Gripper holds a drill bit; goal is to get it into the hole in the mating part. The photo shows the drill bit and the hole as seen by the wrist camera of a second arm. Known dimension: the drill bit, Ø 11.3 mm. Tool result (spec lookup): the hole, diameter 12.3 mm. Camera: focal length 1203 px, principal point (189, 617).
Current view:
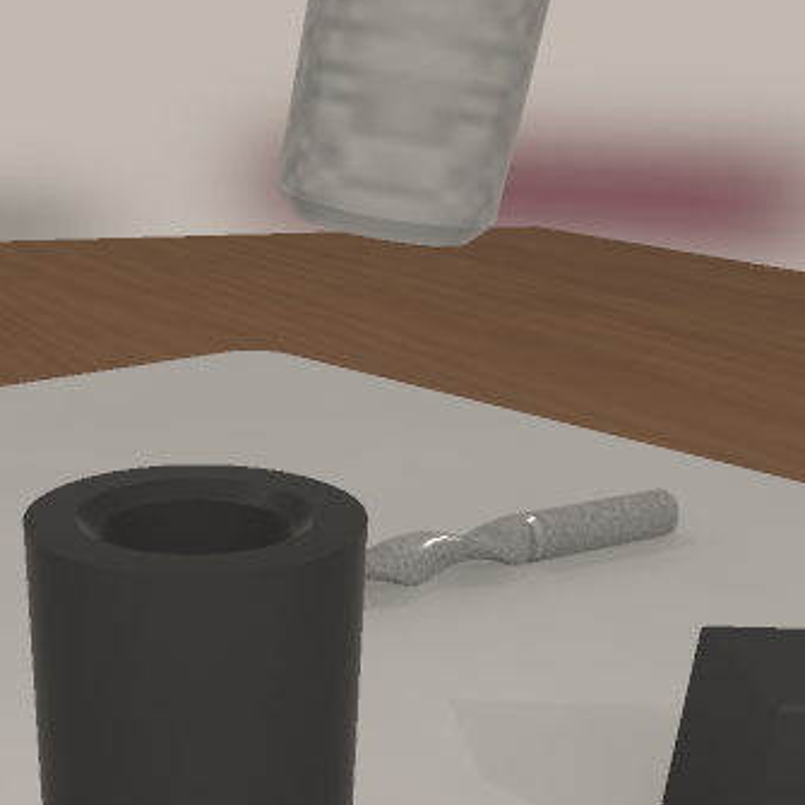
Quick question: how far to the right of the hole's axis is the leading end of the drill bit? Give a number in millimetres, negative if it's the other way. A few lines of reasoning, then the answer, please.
Leading end at (380, 226), hole at (195, 512)
Gap along the axis ≈ 17.2 mm
Pushed straight in, it lands at (363, 538)
Its miss has a component of 168.7 px to the right
Scale that way ≈ 16.88 px/mm
Offset = 168.7 / 16.88 = 10.0 mm
Answer: 10.0
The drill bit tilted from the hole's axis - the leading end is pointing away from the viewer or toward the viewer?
Away
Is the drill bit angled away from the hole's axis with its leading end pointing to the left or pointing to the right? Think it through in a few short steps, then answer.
Leading end at (380, 226)
10 mm back along its center line: (424, 12)
If it were straight, that would be at (391, 10)
The difference has a component of 32.4 px to the right
At about 20.91 px/mm, that's 32.4 / 20.91 = 1.5 mm
Its back end leans asin(1.5 / 10) = 9° that way, so its leading end points to the left
Answer: Left
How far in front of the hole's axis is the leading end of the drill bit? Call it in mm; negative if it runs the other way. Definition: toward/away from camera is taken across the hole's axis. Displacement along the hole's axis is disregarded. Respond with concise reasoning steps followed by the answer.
Leading end at (380, 226), hole at (195, 512)
Gap along the axis ≈ 17.2 mm
Pushed straight in, it lands at (363, 538)
Its miss has a component of 23.0 px toward the viewer
Scale that way ≈ 5.54 px/mm
Offset = 23.0 / 5.54 = 4.2 mm
Answer: 4.2
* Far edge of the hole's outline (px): (201, 483)
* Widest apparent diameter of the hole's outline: 200 px
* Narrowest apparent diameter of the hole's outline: 64 px
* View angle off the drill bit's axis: 83°
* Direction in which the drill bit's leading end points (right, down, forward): [-0.14, 0.88, 0.45]
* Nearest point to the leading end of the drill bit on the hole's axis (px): (193, 219)
